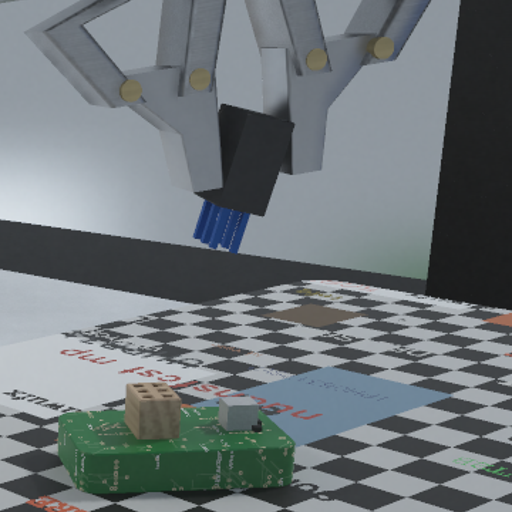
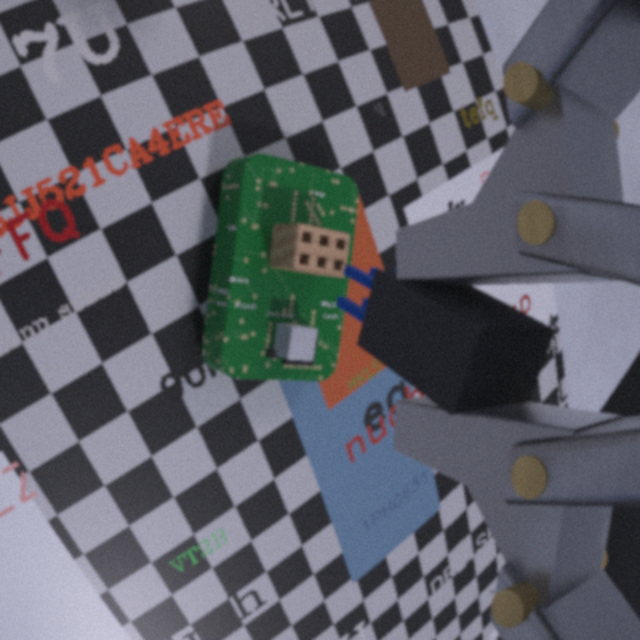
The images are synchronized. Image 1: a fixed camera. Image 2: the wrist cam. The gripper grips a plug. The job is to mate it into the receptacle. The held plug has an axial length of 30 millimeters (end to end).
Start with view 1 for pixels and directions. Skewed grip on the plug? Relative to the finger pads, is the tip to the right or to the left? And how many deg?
left, 22°

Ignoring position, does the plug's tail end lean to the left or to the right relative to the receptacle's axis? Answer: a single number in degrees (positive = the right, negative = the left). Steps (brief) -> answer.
Tip at (214, 245)
30 mm back along its center line: (257, 113)
If it were straight, that would be at (223, 109)
The difference has a component of 34.9 px to the right
At about 4.67 px/mm, that's 34.9 / 4.67 = 7.5 mm
Its tail end leans asin(7.5 / 30) = 14° that way, so its tip points to the left
=> 14

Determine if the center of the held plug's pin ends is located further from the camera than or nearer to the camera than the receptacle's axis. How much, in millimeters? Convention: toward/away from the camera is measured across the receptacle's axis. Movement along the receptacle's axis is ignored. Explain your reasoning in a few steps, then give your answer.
View 1: tip at (214, 245), receptacle at (153, 390)
View 2: tip at (369, 287), receptacle at (323, 251)
Let g be the gap along the axis, d the offset away from view 1's camera, and s the offset to the right in view 1
s ≈ 12.5 mm
In view 1 it looks 33.6 mm out along the axis: 0.96 g + 0.28 d - 0.01 s = 33.6
In view 2 it looks 7.7 mm out along the axis: 0.61 g + 0.74 d - 0.29 s = 7.7
Solving: g = 40.4 mm, d = -18.0 mm
=> nearer, 18.0 mm

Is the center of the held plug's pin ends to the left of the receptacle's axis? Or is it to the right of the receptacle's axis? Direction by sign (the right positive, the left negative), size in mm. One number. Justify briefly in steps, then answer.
Tip at (214, 245), receptacle at (153, 390)
Gap along the axis ≈ 40.1 mm
Pushed straight in, it lands at (203, 413)
Its miss has a component of 51.7 px to the right
Scale that way ≈ 4.15 px/mm
Offset = 51.7 / 4.15 = 12.5 mm
=> 12.5

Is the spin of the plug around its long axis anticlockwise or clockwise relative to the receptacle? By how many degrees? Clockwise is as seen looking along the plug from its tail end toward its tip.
anticlockwise, 5°
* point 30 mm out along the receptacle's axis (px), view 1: (159, 273)
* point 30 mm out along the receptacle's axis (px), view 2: (416, 258)
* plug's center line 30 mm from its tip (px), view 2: (507, 371)
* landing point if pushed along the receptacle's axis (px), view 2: (244, 270)

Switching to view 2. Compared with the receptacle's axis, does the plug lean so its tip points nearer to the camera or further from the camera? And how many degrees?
further, 2°

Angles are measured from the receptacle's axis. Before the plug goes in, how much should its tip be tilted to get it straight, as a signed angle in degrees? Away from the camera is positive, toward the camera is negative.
-2°
